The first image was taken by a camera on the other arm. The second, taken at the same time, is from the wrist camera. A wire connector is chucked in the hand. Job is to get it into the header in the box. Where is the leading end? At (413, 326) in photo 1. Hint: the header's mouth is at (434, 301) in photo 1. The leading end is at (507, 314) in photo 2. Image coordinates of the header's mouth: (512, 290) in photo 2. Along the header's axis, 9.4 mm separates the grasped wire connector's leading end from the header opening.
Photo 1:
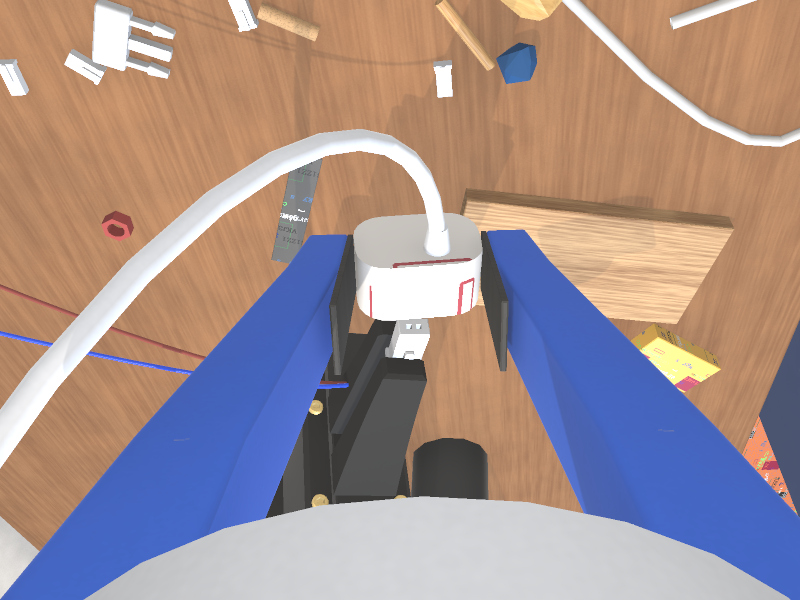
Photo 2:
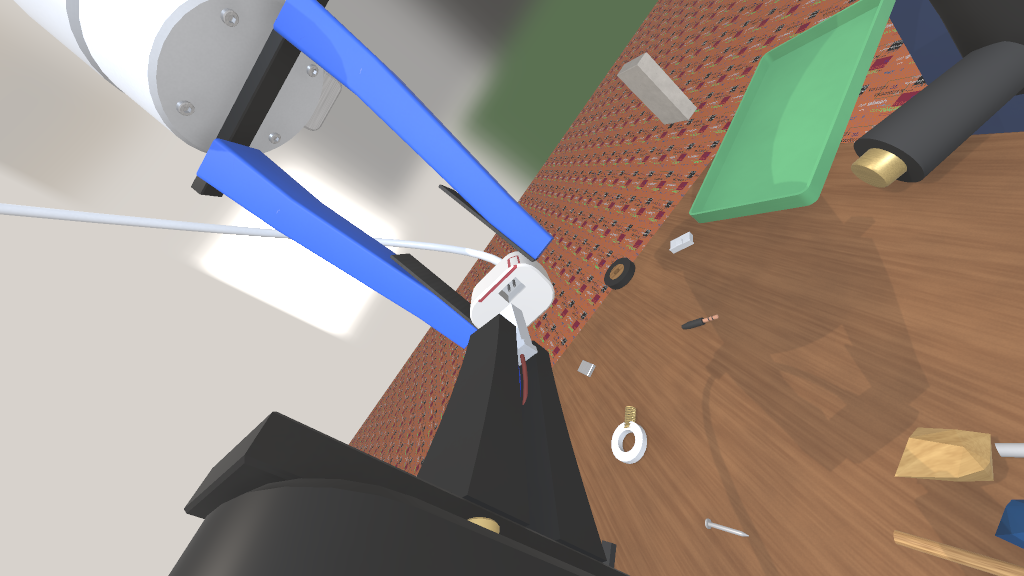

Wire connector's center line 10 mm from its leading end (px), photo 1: (407, 345)
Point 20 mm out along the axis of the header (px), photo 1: (431, 358)
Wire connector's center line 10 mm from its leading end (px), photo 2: (513, 336)
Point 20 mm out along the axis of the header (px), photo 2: (515, 315)
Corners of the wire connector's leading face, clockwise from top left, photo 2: (492, 318), (510, 302), (521, 310), (503, 325)
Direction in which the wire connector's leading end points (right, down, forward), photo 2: [-0.19, -0.60, 0.78]
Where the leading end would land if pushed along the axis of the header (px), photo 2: (506, 302)
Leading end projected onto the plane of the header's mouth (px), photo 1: (414, 298)
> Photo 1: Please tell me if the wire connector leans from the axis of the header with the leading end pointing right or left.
Right
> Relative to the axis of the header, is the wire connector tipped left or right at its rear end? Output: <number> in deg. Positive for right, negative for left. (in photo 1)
-9
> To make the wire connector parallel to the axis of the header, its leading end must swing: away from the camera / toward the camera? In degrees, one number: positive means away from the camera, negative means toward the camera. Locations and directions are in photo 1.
16
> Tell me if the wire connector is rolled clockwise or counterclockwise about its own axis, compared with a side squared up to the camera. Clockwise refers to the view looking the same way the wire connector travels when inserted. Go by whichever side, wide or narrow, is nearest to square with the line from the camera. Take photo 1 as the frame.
Clockwise
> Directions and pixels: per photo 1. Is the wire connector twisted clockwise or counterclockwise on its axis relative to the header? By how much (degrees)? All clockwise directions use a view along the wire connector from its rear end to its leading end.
0°
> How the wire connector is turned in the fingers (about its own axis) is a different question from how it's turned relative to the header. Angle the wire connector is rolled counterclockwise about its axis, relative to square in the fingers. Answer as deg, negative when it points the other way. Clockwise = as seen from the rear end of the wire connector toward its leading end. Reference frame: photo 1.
0
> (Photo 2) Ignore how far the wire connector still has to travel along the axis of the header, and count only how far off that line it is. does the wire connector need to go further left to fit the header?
no
